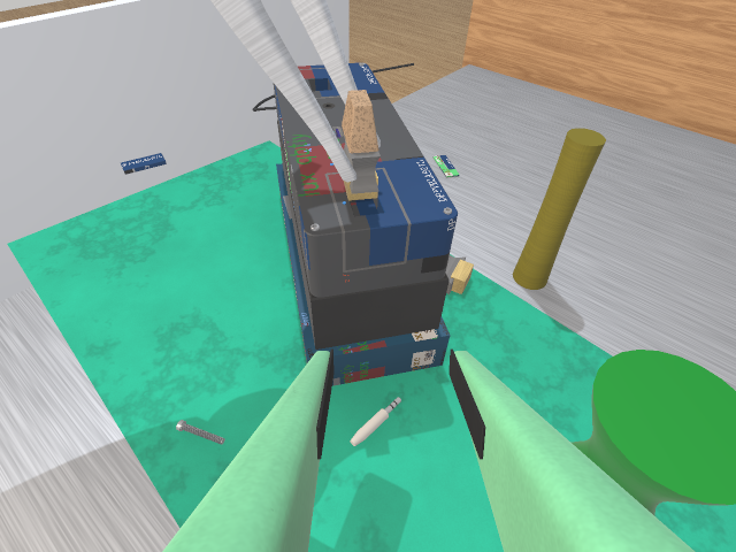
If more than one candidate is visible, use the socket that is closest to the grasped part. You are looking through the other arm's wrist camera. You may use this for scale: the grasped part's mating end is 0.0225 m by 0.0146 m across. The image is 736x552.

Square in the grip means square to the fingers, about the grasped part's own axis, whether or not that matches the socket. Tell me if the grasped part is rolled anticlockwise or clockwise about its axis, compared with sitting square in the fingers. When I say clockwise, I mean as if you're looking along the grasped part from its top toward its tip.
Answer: Anticlockwise
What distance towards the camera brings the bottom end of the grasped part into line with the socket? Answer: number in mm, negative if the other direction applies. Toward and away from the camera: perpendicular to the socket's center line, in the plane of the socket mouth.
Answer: +2
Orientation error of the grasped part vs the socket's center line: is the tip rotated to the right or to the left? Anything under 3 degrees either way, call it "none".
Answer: none
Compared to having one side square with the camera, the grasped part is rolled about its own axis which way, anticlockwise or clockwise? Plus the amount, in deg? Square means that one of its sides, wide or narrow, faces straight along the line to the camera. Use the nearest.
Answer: 9 degrees anticlockwise
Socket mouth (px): (364, 200)
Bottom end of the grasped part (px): (359, 187)
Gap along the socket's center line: 7 mm
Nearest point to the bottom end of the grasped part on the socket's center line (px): (365, 188)
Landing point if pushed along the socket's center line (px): (358, 199)
